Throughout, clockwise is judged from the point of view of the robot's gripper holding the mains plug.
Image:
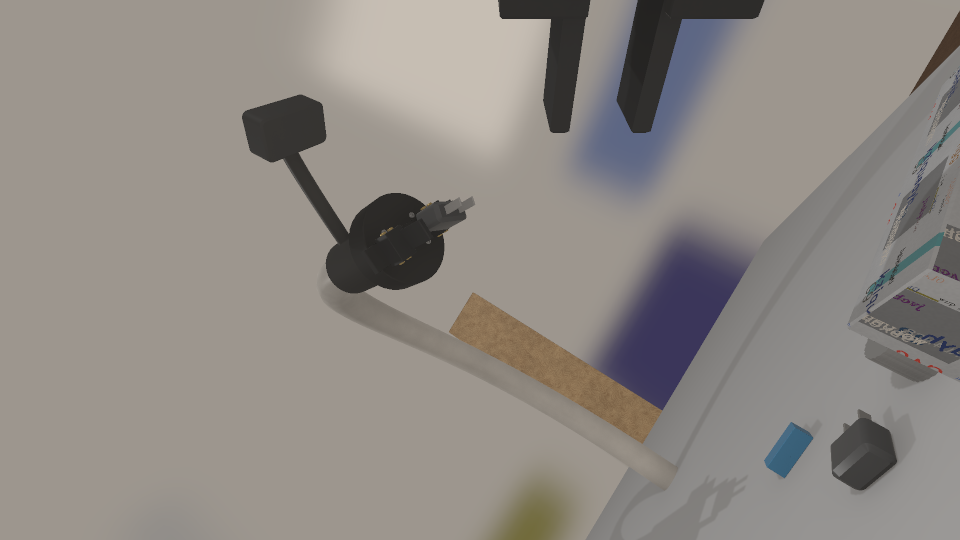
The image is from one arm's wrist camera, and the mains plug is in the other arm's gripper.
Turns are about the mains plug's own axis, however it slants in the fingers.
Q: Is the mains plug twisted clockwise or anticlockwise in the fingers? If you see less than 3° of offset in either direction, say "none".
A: Anticlockwise
